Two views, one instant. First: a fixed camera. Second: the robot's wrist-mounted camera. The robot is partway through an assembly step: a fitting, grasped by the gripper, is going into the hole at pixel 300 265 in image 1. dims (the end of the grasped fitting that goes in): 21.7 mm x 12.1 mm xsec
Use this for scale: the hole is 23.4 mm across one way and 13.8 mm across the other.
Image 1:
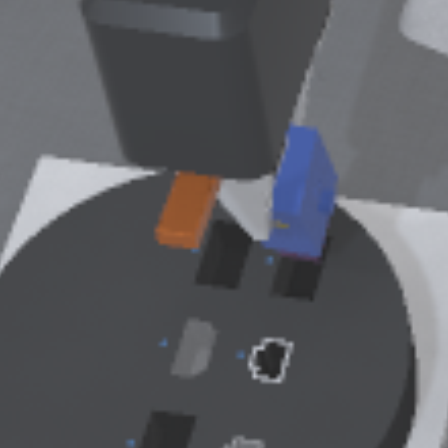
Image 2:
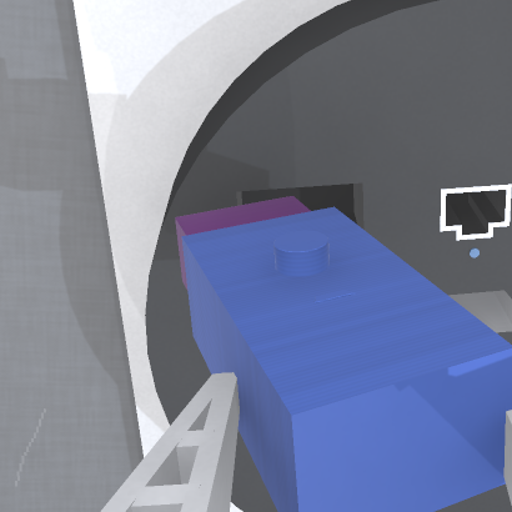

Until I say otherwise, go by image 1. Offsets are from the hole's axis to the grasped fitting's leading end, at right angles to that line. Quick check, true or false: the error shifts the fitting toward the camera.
False
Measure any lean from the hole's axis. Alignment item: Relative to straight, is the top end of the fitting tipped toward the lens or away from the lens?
The top end is tipped 18° toward the lens.
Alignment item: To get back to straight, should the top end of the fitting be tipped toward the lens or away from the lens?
The top end should be tipped 18° away from the lens.
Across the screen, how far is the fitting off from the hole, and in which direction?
5.1 mm to the right
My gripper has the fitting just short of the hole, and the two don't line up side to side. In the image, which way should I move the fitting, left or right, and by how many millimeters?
Left, 5.1 mm
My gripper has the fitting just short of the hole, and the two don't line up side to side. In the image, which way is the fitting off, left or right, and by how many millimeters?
Right, 5.1 mm
